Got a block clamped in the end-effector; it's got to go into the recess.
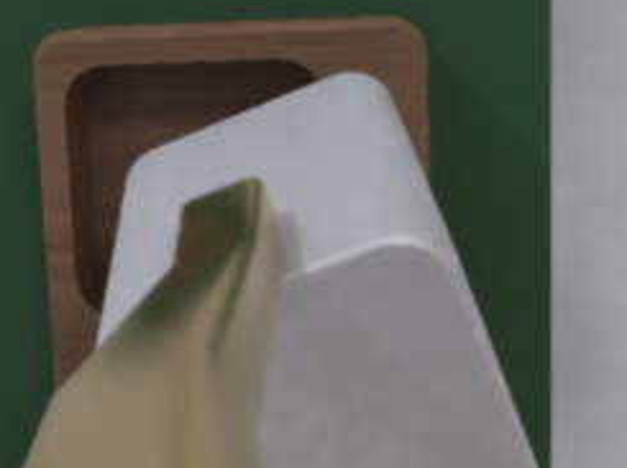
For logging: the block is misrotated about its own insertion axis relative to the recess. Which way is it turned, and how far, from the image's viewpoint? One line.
counterclockwise 20.8 degrees
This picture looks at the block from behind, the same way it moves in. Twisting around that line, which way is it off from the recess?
Counterclockwise.
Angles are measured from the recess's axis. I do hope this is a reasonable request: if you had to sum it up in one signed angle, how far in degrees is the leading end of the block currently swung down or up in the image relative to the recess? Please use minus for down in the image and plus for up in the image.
+15.7°
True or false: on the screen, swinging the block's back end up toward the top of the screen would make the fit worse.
False
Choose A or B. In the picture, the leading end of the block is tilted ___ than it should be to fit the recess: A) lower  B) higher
B
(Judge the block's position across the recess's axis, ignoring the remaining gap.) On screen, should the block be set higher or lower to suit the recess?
higher
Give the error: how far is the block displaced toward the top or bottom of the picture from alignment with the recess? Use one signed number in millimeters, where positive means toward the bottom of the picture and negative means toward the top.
+3.8 mm
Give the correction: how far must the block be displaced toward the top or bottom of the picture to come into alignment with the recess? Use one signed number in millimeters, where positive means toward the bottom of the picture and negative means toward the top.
-3.8 mm
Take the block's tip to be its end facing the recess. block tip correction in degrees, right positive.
6.1
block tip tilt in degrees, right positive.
-6.1
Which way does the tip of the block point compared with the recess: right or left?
Left
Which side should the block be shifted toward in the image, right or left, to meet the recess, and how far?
Left, 21.2 mm
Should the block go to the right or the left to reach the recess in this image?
The left
